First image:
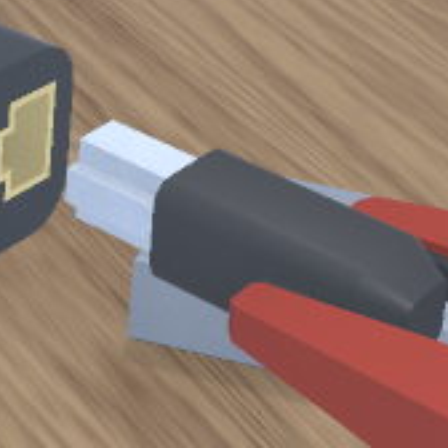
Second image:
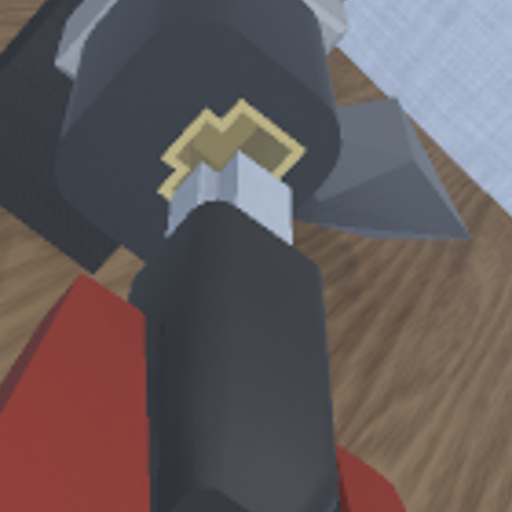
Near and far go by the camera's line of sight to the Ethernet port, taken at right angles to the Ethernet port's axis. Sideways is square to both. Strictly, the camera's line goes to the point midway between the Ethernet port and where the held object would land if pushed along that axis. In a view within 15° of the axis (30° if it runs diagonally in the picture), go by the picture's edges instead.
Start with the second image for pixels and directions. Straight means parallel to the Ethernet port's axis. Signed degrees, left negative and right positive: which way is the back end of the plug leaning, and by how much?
-2°
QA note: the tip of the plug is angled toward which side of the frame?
Right
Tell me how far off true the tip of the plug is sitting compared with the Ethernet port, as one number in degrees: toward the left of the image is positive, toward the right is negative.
-2°
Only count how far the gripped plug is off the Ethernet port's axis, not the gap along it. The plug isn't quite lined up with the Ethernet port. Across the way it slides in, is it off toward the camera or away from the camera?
toward
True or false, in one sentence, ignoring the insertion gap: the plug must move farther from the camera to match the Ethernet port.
True, it must move farther from the camera.
